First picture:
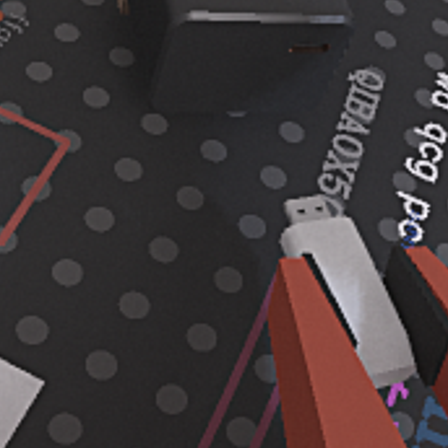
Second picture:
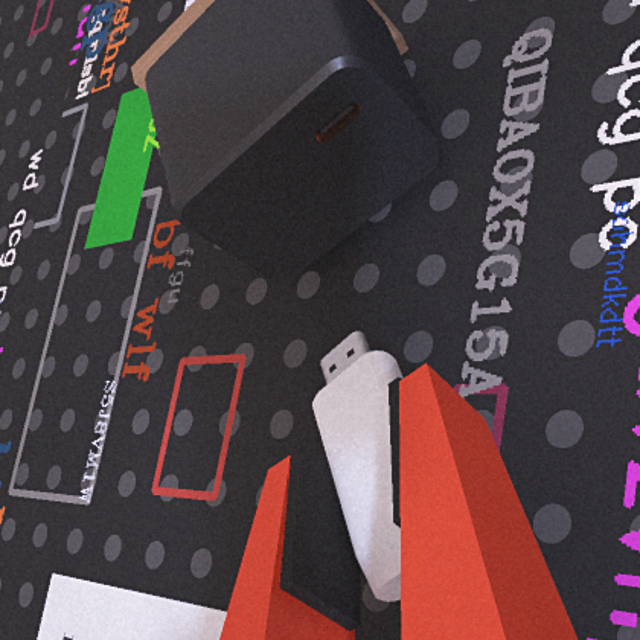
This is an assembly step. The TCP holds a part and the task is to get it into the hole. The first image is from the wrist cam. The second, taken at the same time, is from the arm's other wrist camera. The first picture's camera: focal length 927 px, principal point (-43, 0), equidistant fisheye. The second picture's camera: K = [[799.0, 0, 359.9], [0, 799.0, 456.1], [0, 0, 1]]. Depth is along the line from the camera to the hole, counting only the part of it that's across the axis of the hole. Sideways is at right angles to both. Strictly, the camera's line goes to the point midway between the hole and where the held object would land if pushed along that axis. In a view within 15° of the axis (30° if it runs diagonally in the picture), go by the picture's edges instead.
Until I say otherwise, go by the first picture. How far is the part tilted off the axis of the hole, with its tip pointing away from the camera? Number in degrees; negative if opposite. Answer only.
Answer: 5
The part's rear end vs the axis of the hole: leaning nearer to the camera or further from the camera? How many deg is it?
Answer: nearer, 5 degrees
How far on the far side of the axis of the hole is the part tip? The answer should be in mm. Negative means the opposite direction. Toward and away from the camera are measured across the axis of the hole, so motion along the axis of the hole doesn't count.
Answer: -5.9
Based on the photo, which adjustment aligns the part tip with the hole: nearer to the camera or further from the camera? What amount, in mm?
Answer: further, 5.9 mm
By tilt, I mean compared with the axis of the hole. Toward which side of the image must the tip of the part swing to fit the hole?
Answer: Right
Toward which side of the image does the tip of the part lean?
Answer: Left
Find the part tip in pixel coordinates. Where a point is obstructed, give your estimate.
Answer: (302, 201)
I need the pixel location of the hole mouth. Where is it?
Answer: (310, 48)
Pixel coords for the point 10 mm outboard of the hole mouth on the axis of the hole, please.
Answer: (322, 83)
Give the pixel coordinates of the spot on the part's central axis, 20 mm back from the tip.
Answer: (341, 286)
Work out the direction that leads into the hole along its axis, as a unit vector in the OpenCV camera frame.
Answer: [0.00, -0.70, 0.71]
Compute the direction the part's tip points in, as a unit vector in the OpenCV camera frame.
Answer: [-0.10, -0.59, 0.80]
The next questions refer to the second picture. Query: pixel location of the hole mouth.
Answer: (337, 123)
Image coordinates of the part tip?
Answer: (342, 348)
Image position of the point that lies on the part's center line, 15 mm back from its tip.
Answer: (367, 423)
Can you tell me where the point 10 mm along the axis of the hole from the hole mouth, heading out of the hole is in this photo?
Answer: (353, 165)
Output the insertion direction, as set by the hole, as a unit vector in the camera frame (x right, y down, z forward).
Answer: [-0.26, -0.85, 0.45]
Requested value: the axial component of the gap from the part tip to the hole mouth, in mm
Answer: 38.9 mm
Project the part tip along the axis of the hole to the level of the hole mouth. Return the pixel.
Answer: (284, 168)
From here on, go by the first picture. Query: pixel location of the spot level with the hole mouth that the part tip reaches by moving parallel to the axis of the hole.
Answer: (258, 47)
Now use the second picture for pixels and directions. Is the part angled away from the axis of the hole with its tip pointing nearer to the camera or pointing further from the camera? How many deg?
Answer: further, 10 degrees
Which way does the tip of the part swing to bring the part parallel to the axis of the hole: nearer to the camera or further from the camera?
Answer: nearer
